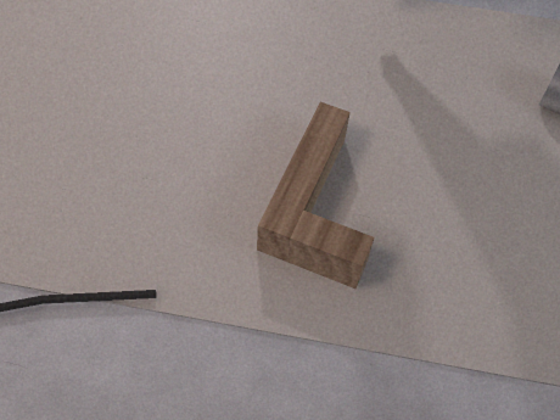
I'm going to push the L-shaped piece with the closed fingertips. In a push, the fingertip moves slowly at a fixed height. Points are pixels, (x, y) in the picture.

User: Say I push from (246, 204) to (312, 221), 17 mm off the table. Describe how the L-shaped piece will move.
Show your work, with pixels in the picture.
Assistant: In the picture, it goes mostly right.
The center of mass is at (311, 200).
The push's line passes below the center of mass.
Pushing right, below the center of mass, turns it counterclockwise.
Answer: It slides, and turns counterclockwise by about 30° (seen from above).
